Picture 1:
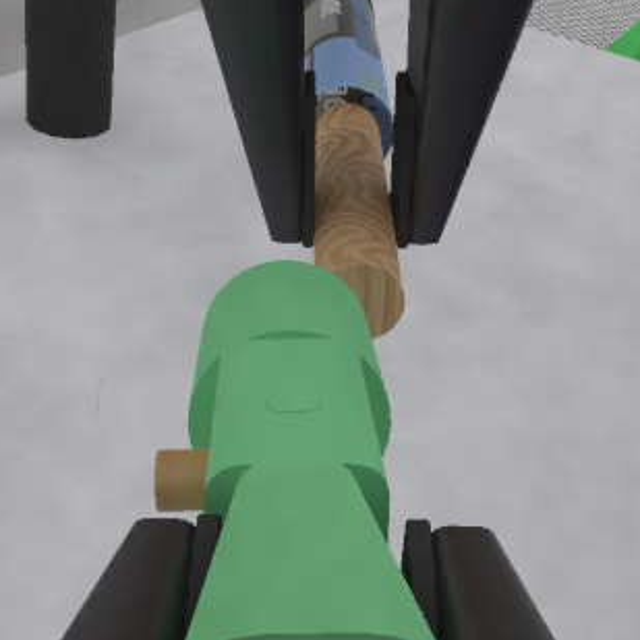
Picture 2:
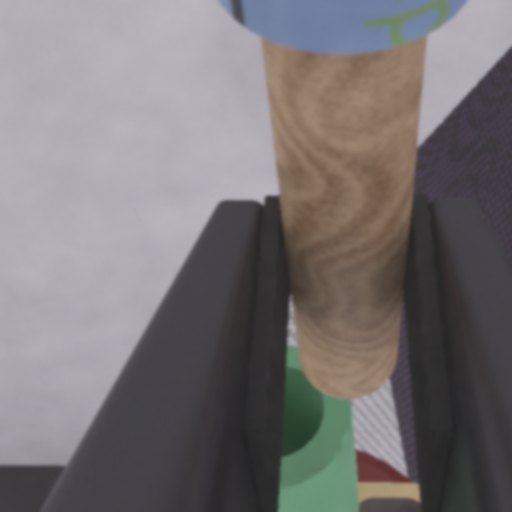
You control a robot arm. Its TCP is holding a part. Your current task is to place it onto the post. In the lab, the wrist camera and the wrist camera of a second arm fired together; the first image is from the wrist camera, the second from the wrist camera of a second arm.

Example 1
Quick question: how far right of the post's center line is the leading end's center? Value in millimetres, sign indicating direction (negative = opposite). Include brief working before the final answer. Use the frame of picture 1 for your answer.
Leading end at (285, 339), post at (359, 303)
Gap along the axis ≈ 11.3 mm
Pushed straight on, it lands at (287, 286)
Its miss has a component of 71.7 px left
Scale that way ≈ 8.36 px/mm
Offset = 71.7 / 8.36 = 8.6 mm
Answer: -8.6
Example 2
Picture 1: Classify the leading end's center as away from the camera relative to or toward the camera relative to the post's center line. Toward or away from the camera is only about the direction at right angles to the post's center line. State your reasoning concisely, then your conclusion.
Picture 1: leading end at (285, 339), post at (359, 303)
Picture 2: leading end at (275, 409), post at (347, 348)
Let g be the gap along the axis, d the offset away from picture 1's camera, and s the offset to the right in picture 1
s ≈ -8.6 mm
In picture 1 it looks 3.2 mm out along the axis: 0.53 g + 0.85 d + 0.06 s = 3.2
In picture 2 it looks 6.7 mm out along the axis: 0.4 g - 0.91 d + 0.04 s = 6.7
Solving: g = 11.4 mm, d = -2.7 mm
Answer: toward
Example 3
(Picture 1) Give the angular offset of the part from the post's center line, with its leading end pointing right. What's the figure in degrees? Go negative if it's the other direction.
-3
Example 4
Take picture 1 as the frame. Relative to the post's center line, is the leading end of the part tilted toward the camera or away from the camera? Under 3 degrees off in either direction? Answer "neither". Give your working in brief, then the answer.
If it were straight, the part would be seen about 34° from end-on
It's seen about 21° from end-on
Its tail end leans 34 - 21 = 13° toward the camera, so its leading end points away from the camera
Answer: away
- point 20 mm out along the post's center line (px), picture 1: (367, 404)
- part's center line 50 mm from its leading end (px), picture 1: (299, 623)
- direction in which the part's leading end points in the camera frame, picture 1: [-0.02, -0.36, 0.93]
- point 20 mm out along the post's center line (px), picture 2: (348, 415)
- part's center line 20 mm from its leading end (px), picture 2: (289, 498)
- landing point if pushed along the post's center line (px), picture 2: (267, 370)
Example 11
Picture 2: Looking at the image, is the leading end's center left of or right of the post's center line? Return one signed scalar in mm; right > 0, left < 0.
-8.9
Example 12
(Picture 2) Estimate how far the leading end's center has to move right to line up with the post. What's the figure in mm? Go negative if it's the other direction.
8.9
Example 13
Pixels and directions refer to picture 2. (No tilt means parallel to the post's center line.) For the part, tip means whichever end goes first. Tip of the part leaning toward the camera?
No
